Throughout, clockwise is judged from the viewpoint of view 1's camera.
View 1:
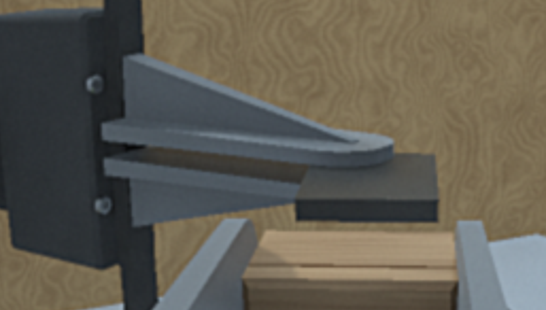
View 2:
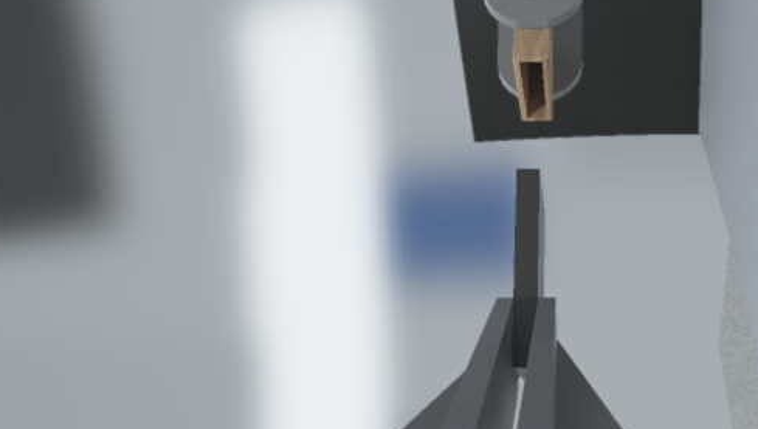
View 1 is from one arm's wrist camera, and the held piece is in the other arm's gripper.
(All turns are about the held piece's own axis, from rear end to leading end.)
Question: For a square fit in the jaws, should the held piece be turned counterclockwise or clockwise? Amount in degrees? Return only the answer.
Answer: 0°
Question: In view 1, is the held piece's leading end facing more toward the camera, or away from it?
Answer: toward
